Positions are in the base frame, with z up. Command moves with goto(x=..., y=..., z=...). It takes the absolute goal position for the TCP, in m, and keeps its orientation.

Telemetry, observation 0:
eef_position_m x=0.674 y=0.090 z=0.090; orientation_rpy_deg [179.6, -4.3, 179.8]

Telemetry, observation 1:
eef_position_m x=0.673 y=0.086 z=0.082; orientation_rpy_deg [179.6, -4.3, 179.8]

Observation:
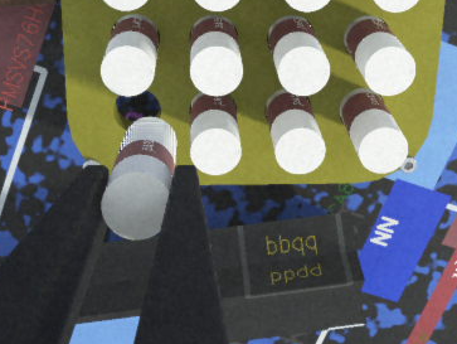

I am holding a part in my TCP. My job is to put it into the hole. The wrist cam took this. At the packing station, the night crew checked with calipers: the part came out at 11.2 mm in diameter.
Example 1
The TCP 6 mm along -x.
goto(x=0.667, y=0.086, z=0.082)
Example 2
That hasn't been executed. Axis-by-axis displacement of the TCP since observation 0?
x=-0.001 y=-0.004 z=-0.008
